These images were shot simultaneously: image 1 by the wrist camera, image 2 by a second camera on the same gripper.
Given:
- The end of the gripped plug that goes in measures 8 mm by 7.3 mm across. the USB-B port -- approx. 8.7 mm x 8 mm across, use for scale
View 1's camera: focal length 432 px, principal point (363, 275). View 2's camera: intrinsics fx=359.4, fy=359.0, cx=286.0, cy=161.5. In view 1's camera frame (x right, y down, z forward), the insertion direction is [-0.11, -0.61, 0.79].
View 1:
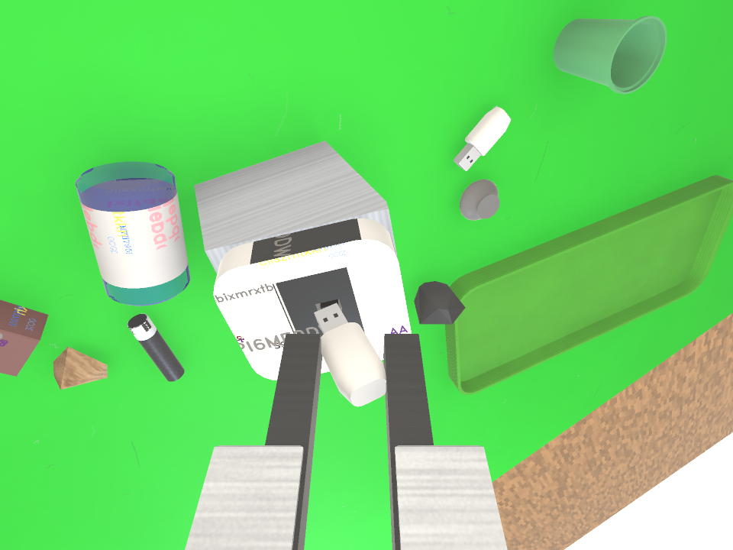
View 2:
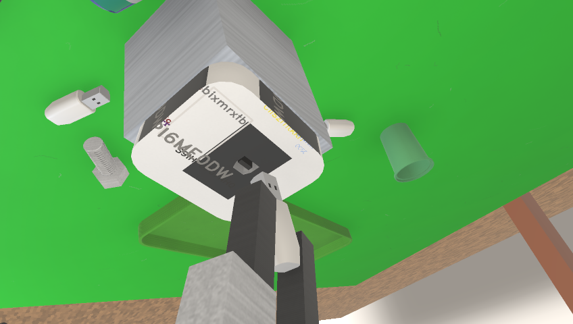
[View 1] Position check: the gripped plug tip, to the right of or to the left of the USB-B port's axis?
Left
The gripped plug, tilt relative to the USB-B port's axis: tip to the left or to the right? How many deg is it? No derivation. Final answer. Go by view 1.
16° left
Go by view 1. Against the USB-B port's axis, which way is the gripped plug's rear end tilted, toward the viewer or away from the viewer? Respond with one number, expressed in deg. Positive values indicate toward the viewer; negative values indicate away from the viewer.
+3
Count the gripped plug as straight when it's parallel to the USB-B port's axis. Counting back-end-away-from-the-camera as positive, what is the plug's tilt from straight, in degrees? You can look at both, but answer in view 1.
-3 degrees
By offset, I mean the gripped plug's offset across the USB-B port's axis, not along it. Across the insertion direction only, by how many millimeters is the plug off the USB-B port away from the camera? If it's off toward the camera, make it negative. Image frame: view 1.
-8.4 mm
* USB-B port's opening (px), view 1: (329, 309)
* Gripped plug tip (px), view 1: (327, 315)
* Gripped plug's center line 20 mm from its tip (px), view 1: (349, 355)
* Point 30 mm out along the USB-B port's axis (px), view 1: (334, 374)
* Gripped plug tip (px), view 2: (262, 178)
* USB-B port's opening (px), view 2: (245, 166)
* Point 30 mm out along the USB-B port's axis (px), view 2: (244, 225)
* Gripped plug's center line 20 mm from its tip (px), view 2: (274, 225)
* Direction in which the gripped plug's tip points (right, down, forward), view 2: [-0.25, -0.81, 0.53]
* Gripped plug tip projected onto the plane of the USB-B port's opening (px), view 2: (261, 157)
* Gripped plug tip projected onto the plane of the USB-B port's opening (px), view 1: (326, 292)
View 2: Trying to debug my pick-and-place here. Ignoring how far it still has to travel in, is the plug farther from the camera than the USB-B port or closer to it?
Closer
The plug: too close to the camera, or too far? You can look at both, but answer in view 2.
Too close
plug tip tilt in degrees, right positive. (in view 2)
-11
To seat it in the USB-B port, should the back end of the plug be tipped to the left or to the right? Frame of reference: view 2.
left
